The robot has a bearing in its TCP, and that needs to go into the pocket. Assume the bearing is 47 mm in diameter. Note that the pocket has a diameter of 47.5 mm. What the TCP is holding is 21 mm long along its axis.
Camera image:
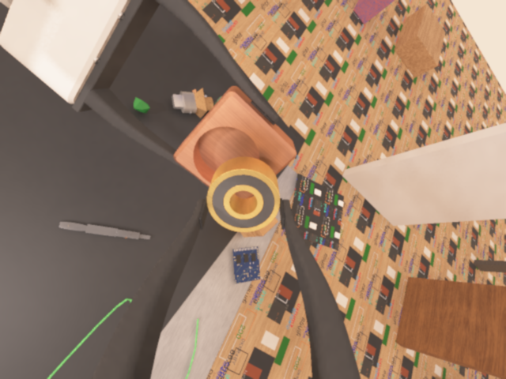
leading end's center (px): (244, 187)
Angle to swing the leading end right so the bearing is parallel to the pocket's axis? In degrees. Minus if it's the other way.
0
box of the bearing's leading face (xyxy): [211, 156, 277, 215]
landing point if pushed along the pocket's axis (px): (245, 179)
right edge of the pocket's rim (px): (258, 164)
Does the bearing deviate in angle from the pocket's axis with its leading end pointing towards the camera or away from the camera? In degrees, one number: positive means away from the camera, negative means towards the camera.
2
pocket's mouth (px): (226, 159)
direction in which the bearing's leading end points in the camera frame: [0.02, -0.47, 0.88]
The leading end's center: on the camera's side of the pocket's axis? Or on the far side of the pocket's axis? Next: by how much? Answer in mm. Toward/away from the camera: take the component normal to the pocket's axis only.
far side, 13.8 mm
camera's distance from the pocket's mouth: 19.4 cm
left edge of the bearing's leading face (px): (211, 182)
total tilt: 2 deg
